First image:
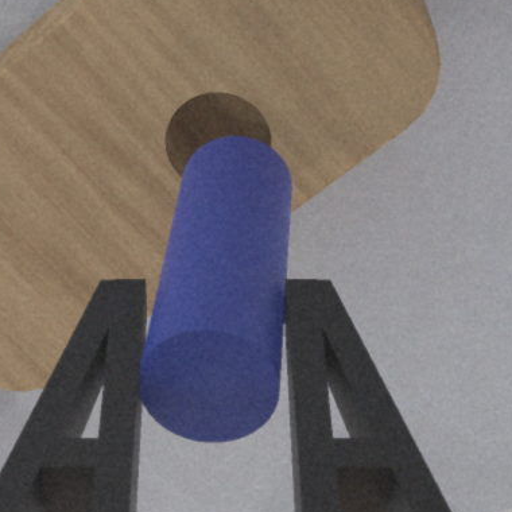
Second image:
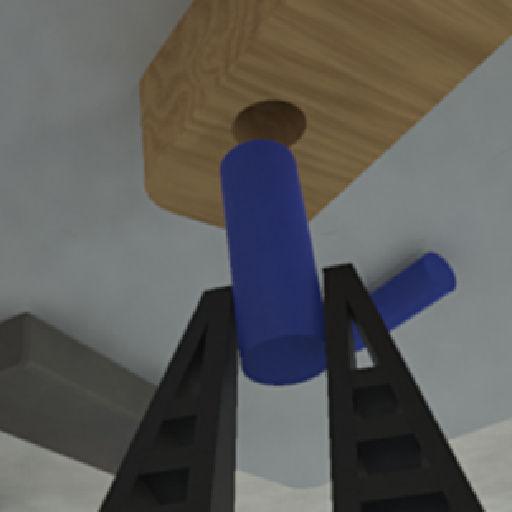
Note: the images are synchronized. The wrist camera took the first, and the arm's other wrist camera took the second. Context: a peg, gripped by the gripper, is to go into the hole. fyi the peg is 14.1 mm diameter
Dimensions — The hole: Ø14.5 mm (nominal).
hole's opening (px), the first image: (218, 143)
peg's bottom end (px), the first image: (236, 185)
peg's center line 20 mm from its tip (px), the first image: (225, 269)
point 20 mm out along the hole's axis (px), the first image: (207, 203)
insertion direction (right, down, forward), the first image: [0.07, -0.46, 0.88]
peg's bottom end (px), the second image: (258, 168)
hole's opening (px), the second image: (269, 127)
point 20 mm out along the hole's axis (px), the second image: (283, 210)
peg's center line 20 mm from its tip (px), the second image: (270, 252)
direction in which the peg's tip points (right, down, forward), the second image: [-0.12, -0.78, 0.62]
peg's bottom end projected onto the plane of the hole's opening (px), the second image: (251, 126)
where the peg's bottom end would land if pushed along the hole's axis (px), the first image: (241, 155)
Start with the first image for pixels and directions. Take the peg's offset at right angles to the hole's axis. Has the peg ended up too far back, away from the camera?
Yes
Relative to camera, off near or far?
Far
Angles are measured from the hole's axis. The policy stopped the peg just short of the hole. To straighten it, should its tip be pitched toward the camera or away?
Its tip should be pitched away from the camera.
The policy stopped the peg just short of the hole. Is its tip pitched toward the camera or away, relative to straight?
Its tip is pitched toward the camera.
